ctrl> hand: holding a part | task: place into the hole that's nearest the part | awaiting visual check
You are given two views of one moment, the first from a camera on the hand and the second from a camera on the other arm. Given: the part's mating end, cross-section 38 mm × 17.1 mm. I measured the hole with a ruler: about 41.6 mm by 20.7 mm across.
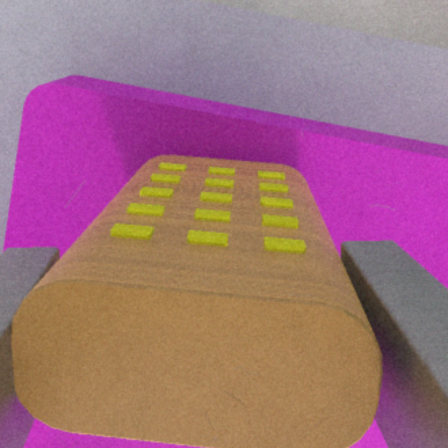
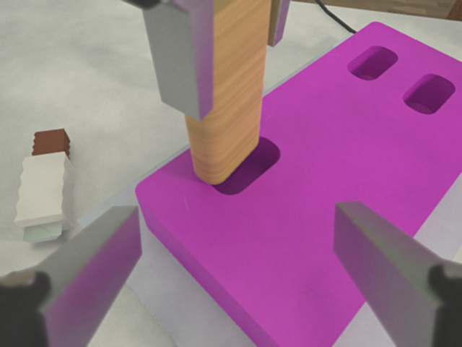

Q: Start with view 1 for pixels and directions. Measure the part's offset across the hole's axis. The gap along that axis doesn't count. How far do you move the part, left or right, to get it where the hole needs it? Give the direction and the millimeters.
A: 1.9 mm right
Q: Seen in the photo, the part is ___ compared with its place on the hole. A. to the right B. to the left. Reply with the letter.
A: B
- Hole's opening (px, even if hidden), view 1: (229, 235)
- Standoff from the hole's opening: 2.5 mm
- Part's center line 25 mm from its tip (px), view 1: (216, 226)
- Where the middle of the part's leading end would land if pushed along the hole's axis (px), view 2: (227, 157)
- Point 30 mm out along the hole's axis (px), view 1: (237, 281)
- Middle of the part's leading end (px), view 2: (227, 154)
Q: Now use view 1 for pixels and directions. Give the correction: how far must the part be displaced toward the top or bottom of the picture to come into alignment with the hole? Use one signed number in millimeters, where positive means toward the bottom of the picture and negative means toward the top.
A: +9.3 mm
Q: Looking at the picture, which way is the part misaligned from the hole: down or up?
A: Up
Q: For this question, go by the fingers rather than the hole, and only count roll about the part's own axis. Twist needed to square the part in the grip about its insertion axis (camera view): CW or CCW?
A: CCW
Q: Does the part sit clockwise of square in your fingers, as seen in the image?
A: Yes
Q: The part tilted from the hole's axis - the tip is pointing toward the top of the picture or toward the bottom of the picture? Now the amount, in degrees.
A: 1° down
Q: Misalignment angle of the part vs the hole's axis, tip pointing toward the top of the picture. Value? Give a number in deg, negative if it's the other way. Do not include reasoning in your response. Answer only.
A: -1
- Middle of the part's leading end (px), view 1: (221, 197)
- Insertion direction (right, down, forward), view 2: [-0.04, 0.58, 0.82]
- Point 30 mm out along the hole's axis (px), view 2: (250, 121)
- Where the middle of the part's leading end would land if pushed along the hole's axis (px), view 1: (221, 194)
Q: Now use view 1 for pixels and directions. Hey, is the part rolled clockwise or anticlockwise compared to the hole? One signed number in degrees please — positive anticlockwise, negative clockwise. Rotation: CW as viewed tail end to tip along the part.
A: 7
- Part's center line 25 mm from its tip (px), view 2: (226, 120)
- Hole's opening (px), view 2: (244, 163)
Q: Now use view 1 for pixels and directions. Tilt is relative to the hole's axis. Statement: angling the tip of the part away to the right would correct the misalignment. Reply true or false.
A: false
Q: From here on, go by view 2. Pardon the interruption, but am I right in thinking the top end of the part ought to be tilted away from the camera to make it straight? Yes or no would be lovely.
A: Yes
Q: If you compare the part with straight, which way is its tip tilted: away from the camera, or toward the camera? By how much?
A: Away from the camera, 3 degrees
